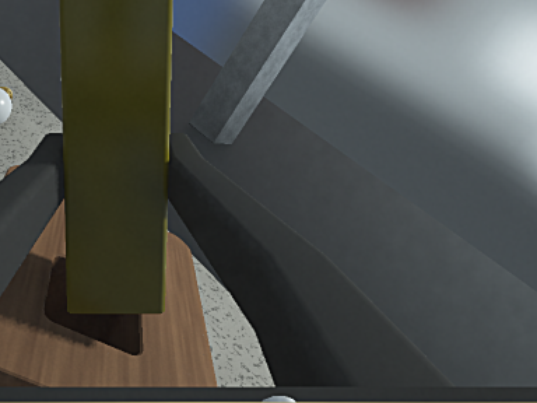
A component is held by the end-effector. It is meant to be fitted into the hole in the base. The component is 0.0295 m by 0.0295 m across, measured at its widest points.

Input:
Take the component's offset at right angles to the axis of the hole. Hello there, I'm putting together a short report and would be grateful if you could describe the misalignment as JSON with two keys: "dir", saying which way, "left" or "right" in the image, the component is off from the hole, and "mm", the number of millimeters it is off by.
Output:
{"dir": "right", "mm": 4}
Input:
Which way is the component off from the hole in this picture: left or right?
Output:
right
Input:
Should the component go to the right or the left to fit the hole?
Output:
It should go to the left.
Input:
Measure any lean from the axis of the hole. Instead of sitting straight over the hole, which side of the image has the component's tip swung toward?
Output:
Right
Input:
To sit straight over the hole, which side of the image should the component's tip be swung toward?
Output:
Left
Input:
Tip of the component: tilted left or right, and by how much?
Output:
Right by 28°
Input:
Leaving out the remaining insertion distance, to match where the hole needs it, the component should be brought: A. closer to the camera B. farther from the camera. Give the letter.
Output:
B
